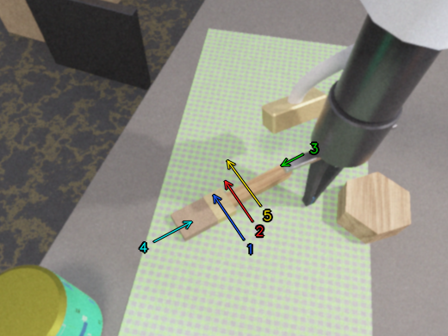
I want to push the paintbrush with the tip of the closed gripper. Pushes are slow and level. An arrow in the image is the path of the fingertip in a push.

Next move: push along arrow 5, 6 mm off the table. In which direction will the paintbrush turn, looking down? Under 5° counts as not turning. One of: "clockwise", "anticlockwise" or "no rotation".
anticlockwise
